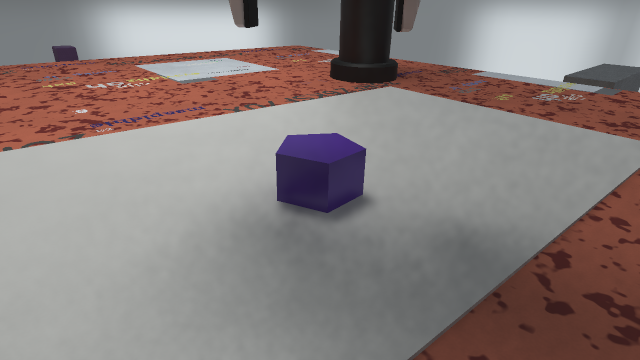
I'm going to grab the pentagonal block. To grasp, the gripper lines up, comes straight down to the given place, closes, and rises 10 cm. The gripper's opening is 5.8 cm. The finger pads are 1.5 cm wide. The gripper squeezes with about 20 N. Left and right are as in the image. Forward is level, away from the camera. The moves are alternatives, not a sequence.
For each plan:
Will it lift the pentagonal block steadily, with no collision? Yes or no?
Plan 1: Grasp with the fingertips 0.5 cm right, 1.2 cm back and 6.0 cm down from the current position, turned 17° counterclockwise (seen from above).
No
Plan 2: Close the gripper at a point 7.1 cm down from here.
Yes
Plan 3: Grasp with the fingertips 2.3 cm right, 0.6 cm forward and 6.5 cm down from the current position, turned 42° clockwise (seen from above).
No
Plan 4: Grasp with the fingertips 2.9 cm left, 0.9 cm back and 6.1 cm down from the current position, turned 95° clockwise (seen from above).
No
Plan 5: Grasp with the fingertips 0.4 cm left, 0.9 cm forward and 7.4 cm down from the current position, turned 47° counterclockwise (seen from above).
Yes
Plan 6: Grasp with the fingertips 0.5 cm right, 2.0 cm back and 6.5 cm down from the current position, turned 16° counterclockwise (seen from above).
No
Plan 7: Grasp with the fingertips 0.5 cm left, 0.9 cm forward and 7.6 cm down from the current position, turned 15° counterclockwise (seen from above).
Yes
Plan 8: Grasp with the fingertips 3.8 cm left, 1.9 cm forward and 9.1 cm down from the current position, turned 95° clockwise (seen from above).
No
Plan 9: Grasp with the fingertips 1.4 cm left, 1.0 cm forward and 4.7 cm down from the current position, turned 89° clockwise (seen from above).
No
